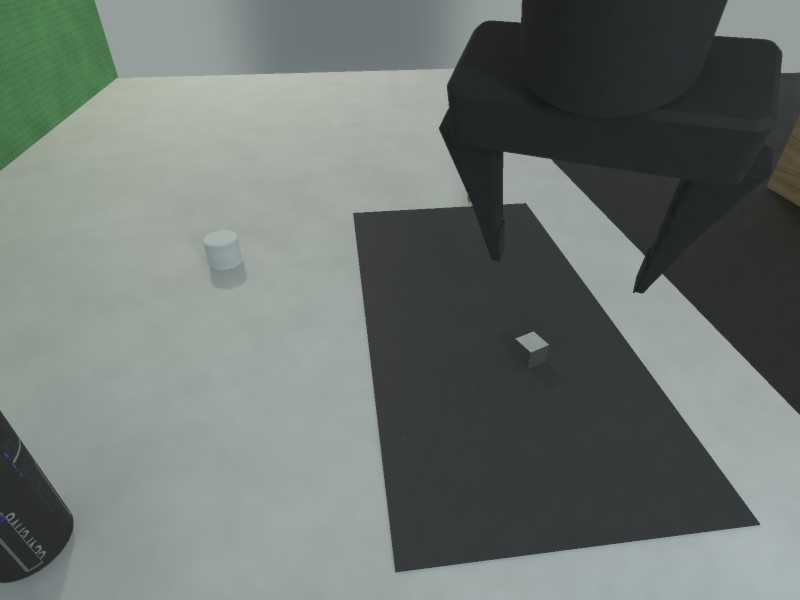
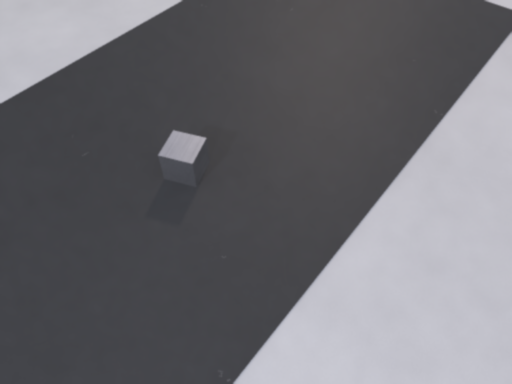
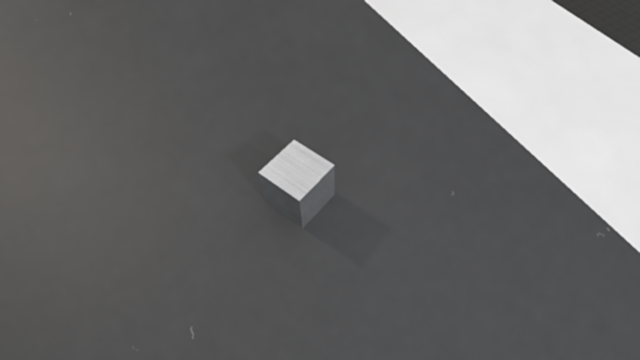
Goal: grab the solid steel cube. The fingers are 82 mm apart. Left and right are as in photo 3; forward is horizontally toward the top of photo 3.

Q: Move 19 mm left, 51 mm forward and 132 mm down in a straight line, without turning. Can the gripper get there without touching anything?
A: Yes.
